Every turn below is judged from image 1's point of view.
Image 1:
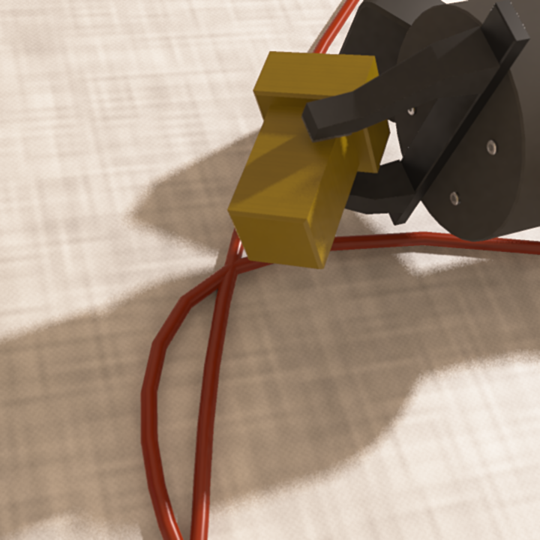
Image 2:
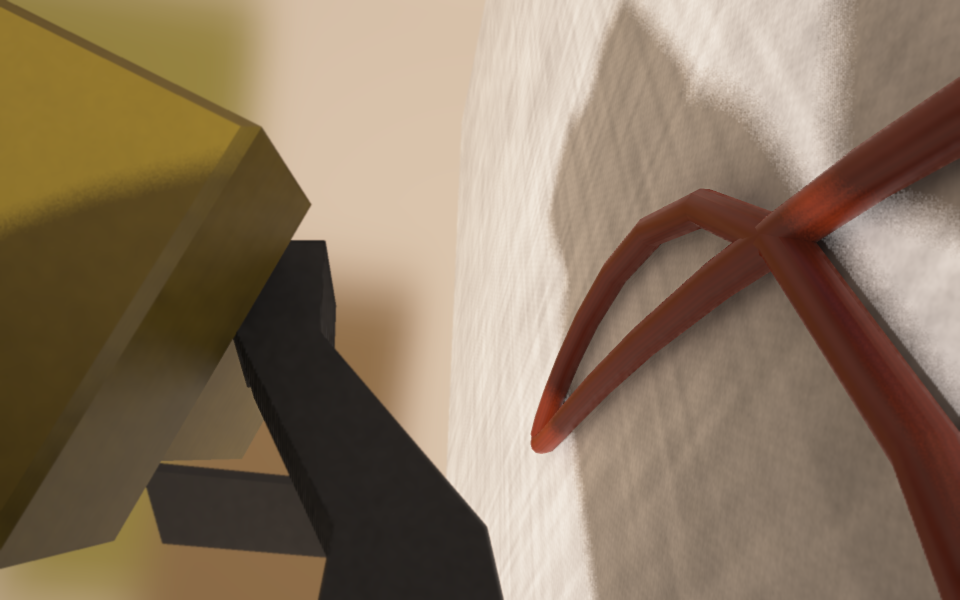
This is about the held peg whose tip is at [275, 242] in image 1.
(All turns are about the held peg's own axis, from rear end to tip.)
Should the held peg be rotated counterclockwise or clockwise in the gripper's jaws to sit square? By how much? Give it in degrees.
clockwise, 27.1°
